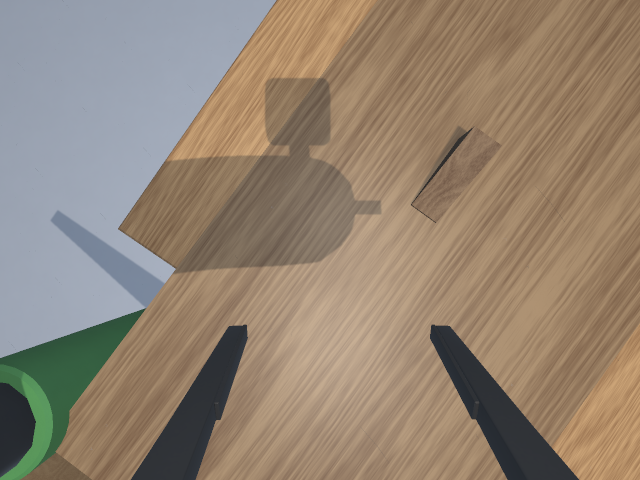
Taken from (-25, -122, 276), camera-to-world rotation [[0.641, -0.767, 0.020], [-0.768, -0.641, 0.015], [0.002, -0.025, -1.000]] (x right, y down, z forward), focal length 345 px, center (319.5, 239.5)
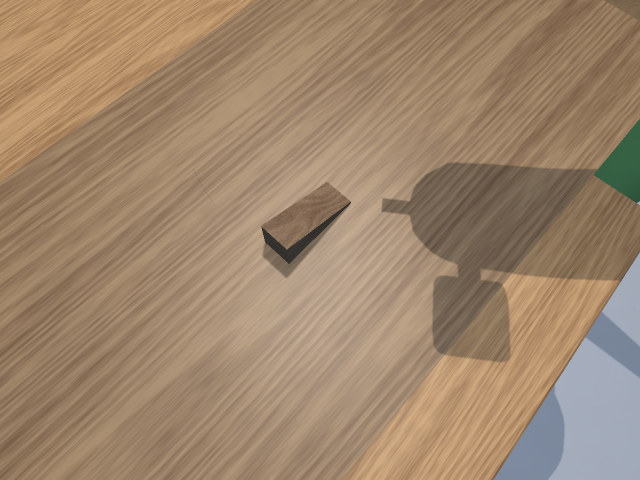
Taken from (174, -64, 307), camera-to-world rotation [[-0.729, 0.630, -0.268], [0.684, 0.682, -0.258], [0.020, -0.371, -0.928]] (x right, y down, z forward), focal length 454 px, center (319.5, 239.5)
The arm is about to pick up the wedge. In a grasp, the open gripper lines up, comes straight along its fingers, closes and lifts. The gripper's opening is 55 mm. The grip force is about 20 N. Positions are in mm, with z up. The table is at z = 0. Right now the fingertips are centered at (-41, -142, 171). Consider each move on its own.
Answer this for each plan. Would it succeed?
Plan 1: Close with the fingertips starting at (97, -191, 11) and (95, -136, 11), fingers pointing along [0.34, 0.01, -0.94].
Yes.
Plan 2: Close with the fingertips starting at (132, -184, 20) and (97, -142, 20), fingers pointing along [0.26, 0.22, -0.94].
No.
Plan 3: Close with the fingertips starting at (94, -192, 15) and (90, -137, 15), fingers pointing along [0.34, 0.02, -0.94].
Yes.
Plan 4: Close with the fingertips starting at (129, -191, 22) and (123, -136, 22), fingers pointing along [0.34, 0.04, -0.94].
No.
